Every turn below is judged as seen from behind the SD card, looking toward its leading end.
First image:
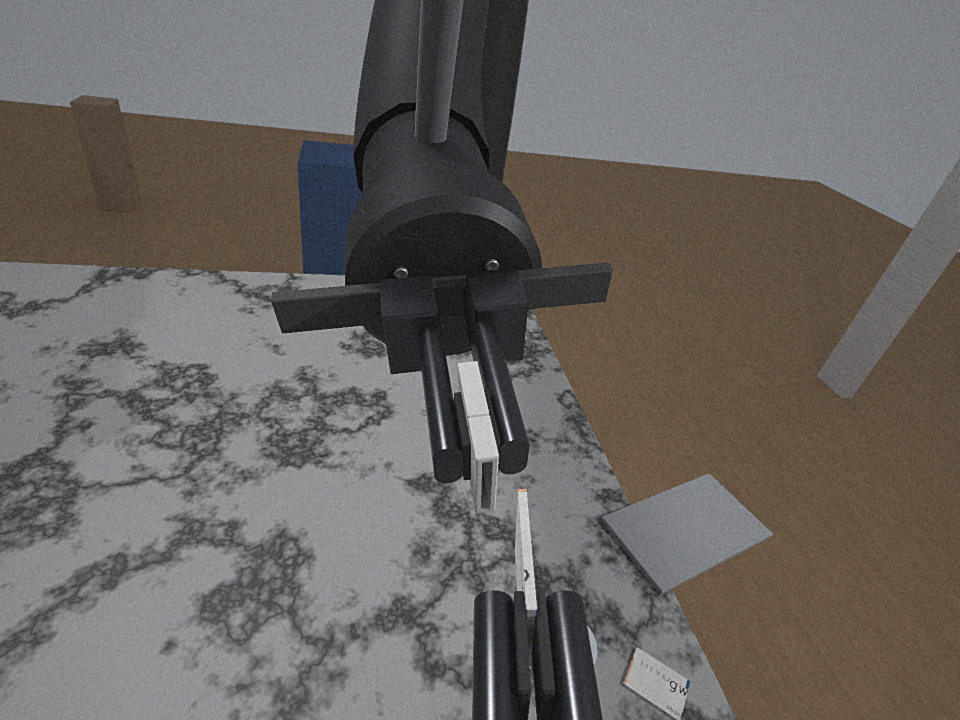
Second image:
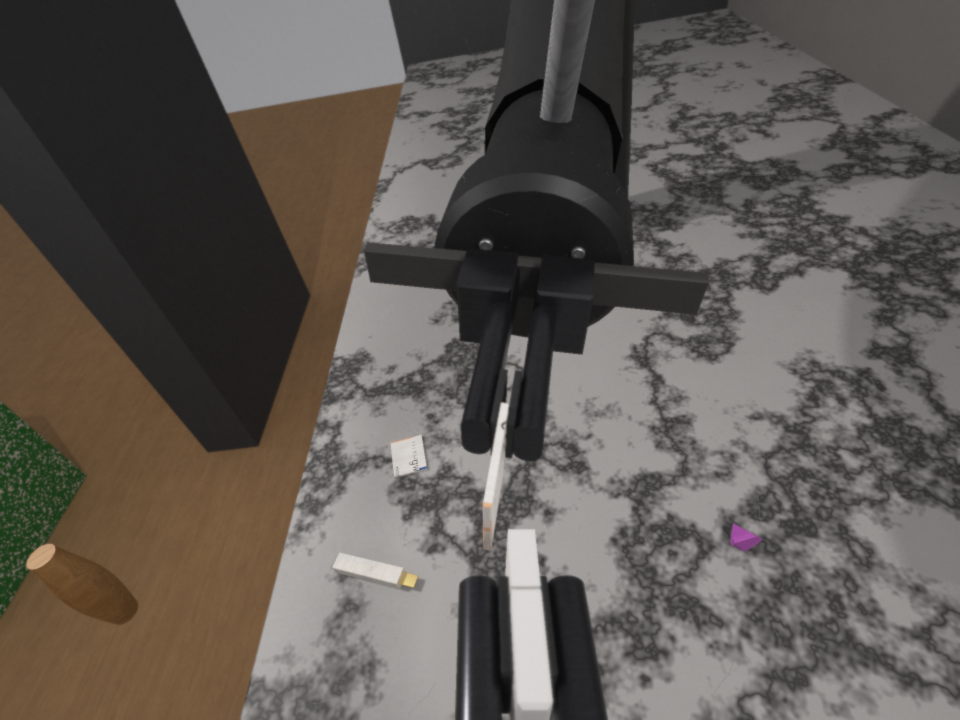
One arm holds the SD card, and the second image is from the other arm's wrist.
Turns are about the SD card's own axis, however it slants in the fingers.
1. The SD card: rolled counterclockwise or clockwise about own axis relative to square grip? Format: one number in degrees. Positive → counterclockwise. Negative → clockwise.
0

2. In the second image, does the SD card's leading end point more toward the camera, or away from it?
toward
